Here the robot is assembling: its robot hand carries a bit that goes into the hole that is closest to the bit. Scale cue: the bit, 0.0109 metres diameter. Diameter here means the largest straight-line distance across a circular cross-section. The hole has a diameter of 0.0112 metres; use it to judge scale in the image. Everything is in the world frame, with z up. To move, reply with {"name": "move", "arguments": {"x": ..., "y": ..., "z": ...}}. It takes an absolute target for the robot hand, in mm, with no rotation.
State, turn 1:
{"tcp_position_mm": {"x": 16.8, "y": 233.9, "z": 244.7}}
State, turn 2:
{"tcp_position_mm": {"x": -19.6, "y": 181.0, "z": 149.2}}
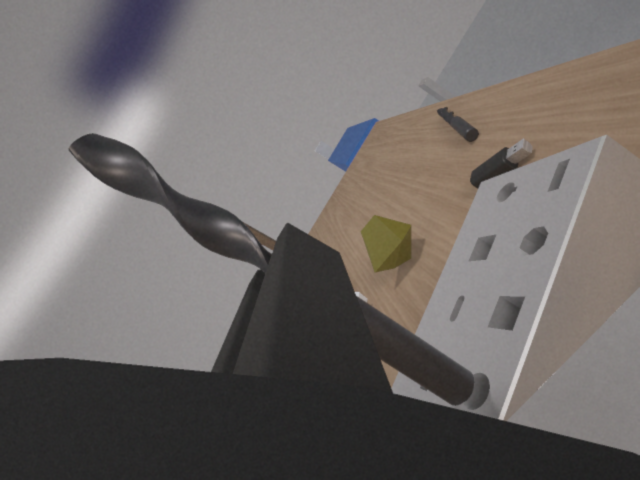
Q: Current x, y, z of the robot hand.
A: {"x": -19.6, "y": 181.0, "z": 149.2}
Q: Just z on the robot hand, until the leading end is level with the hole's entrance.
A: {"name": "move", "arguments": {"x": -19.6, "y": 181.0, "z": 142.8}}
